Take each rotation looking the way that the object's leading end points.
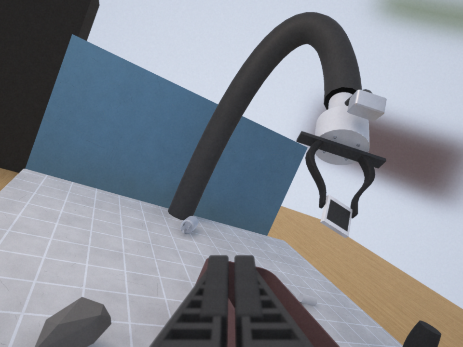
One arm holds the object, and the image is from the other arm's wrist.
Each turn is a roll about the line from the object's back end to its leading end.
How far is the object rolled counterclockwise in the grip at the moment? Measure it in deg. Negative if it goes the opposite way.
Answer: 15
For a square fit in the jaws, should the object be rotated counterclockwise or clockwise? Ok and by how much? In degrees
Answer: clockwise, 15°
